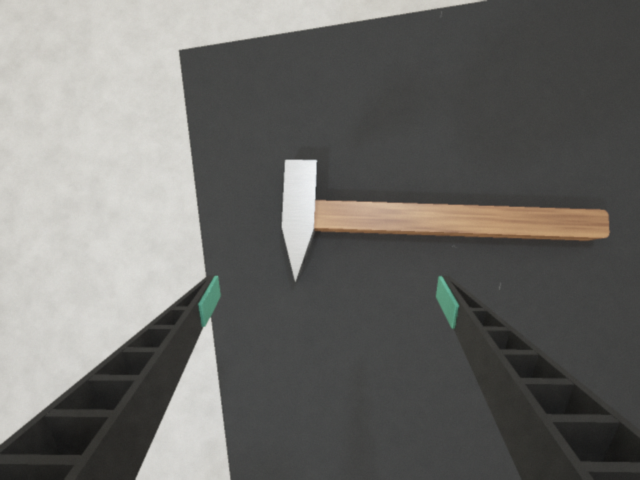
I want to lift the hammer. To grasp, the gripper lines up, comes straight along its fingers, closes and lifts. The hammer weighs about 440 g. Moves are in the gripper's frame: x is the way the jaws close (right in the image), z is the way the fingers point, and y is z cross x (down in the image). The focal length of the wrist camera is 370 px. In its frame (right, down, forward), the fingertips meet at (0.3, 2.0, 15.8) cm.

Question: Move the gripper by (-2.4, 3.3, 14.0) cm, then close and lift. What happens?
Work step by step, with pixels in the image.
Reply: Open fingertips: (241, 234) and (355, 234)
Their height above the table: 1.9 cm
Way in: clear.
The fingers overlap it by 1.0 cm from their tips.
Width at the pads: 2.4 cm
Once gripped, the pads press on it about 10° from head-on.
Weight: about 440 g
Center of mass: (321, 212)
The pads can hold that.
Answer: It's held firmly, and lifts cleanly.

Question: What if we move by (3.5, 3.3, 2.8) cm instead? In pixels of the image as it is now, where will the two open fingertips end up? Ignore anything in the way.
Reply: (305, 312) and (481, 313)

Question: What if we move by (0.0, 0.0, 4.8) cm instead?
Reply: (243, 241) and (412, 241)

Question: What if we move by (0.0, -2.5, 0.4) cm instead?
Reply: (215, 228) and (441, 228)

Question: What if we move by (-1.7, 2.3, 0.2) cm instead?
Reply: (189, 326) and (392, 327)

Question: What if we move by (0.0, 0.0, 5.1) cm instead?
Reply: (244, 239) and (411, 239)

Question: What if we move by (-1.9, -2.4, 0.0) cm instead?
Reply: (166, 234) and (396, 234)

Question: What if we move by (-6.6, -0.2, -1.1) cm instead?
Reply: (49, 294) and (278, 295)

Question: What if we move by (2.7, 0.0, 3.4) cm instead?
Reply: (290, 252) and (473, 253)
